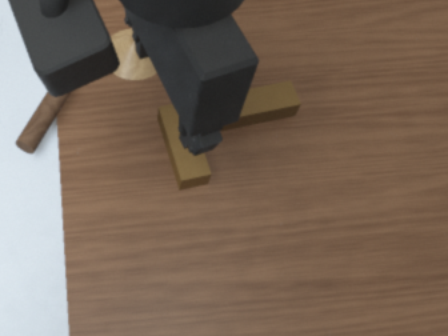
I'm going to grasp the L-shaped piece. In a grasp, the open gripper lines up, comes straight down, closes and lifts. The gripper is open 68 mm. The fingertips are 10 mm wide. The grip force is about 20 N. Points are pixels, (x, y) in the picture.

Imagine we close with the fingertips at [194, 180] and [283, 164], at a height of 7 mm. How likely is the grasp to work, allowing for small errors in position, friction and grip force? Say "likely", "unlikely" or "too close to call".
unlikely
